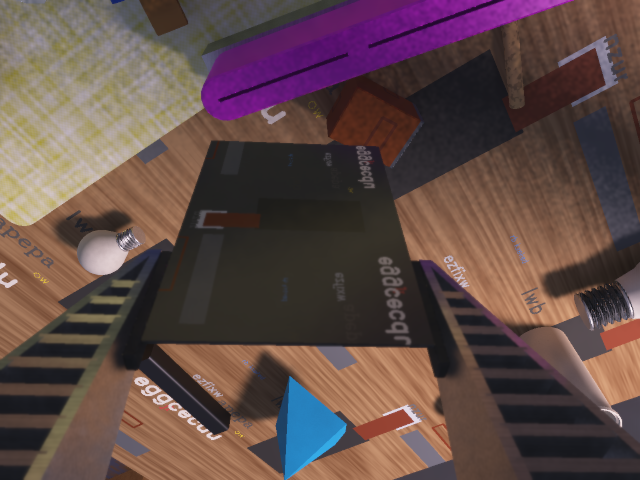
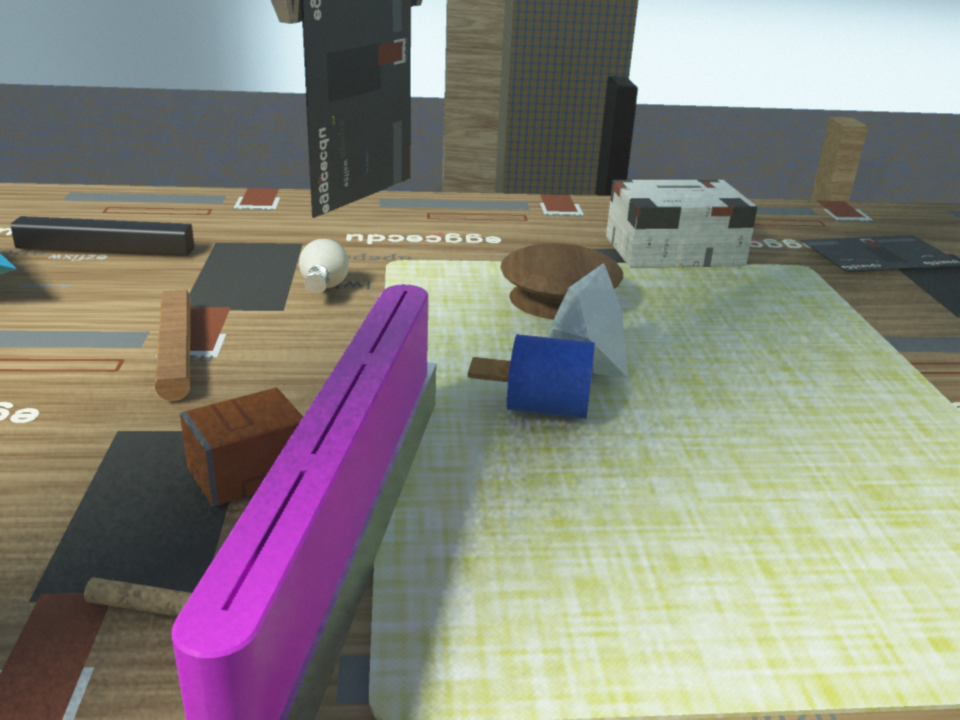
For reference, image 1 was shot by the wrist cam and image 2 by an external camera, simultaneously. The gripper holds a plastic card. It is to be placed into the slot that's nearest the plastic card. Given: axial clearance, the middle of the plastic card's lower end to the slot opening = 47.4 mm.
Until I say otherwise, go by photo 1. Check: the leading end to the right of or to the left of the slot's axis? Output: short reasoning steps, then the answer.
Leading end at [295, 144], slot at [282, 78]
Gap along the axis ≈ 47.4 mm
Pushed straight in, it lands at [297, 93]
Its miss has a component of 16.1 px to the right
Scale that way ≈ 2.53 px/mm
Offset = 16.1 / 2.53 = 6.4 mm
Final answer: Right

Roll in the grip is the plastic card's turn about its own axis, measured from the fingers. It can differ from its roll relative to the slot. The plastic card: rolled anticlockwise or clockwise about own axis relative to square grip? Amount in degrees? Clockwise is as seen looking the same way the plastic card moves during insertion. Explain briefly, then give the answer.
Across its leading end, its midline runs from [215, 141] to [374, 147]
Square in the fingers, that would run from [215, 140] to [373, 148]
So it's rolled about 1° anticlockwise
Final answer: 1 degree anticlockwise

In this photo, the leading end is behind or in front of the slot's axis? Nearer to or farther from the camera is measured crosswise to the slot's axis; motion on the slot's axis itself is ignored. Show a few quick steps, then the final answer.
Photo 1: leading end at [295, 144], slot at [282, 78]
Photo 2: leading end at [364, 197], slot at [389, 319]
Let g be the gap along the axis, d the offset away from photo 1's camera, and s the offset to the right in photo 1
s ≈ 6.4 mm
In photo 1 it looks 19.7 mm out along the axis: 0.31 g + 0.95 d - 0.05 s = 19.7
In photo 2 it looks 42.0 mm out along the axis: 0.9 g + 0.27 d - 0.34 s = 42.0
Solving: g = 47.4 mm, d = 5.6 mm
Final answer: Behind

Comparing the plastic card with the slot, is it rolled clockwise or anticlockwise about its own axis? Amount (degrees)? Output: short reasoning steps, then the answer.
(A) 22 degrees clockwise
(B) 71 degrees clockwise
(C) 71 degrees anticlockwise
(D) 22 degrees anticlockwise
Across its leading end, its midline runs from [215, 141] to [374, 147]
Matched to the slot, that would run from [223, 168] to [371, 118]
So it's rolled about 22° clockwise
Final answer: A
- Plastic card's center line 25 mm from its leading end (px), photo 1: [294, 182]
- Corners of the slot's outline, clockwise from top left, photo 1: [220, 98], [345, 53], [346, 57], [221, 101]
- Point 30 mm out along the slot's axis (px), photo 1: [279, 106]
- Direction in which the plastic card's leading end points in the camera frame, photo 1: [-0.03, -0.59, 0.81]
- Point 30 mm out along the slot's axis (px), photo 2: [389, 243]
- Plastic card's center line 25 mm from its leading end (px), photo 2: [363, 124]
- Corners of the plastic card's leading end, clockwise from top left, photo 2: [314, 216], [406, 179], [408, 180], [316, 217]
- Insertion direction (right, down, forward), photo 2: [-0.05, 0.87, 0.48]
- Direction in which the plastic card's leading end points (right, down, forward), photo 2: [-0.05, 0.87, 0.48]
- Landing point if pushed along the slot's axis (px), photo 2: [367, 321]

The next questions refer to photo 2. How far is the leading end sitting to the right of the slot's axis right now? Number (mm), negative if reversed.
-8.4

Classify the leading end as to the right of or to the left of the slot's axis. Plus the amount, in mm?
8.4 mm left
